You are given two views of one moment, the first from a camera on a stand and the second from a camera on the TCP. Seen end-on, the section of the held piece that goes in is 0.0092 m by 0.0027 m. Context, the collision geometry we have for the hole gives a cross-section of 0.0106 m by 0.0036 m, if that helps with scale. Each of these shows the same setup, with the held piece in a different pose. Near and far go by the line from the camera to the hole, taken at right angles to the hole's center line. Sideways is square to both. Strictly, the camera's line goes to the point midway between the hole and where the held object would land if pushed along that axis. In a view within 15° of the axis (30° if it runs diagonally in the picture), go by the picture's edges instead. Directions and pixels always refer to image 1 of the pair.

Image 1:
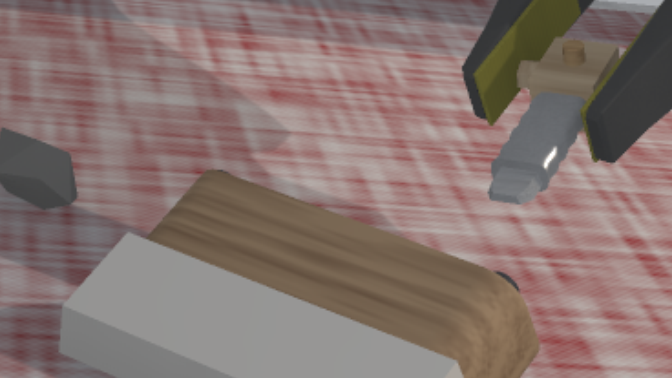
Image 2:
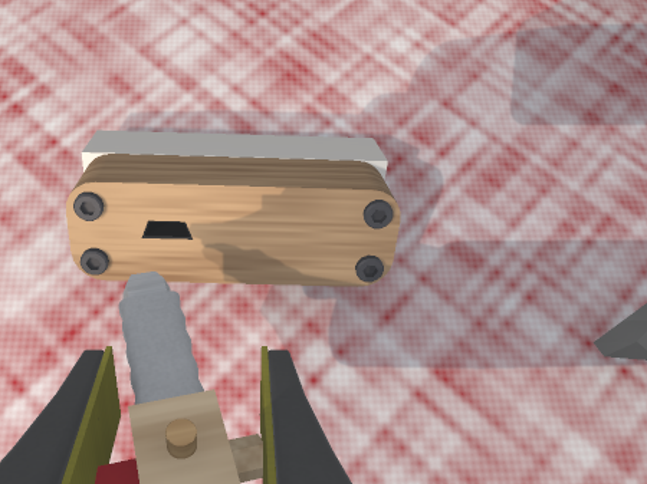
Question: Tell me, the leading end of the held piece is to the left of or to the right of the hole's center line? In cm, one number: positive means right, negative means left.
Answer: +0.2

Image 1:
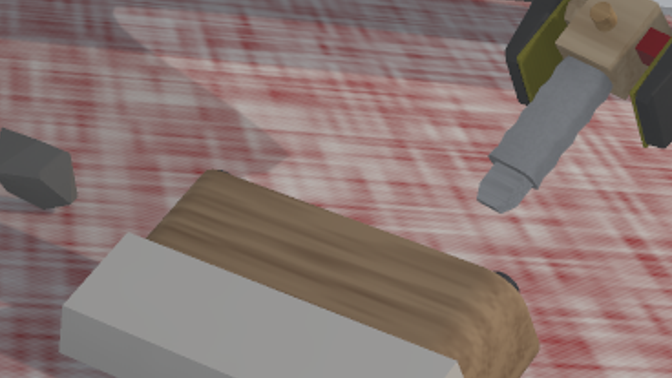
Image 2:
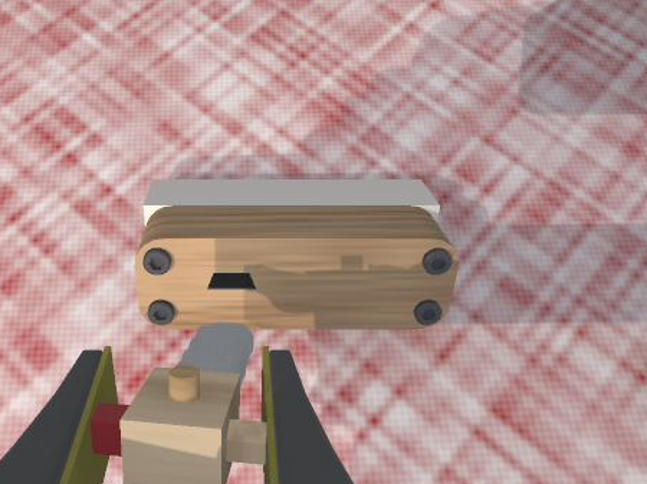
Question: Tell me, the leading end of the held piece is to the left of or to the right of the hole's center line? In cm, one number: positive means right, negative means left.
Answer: 0.0

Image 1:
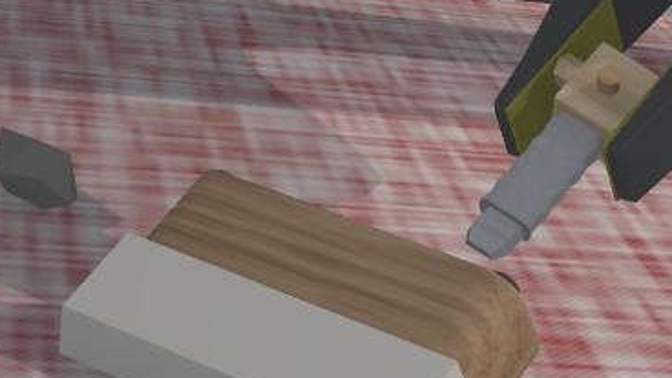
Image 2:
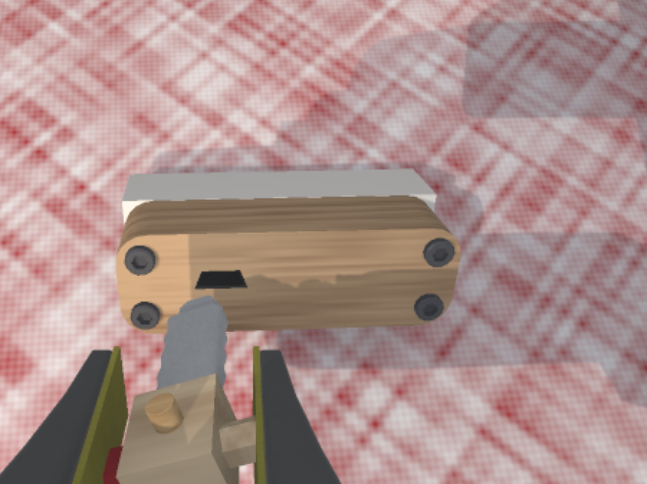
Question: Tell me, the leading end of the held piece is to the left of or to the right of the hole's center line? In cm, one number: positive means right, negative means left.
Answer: +0.3
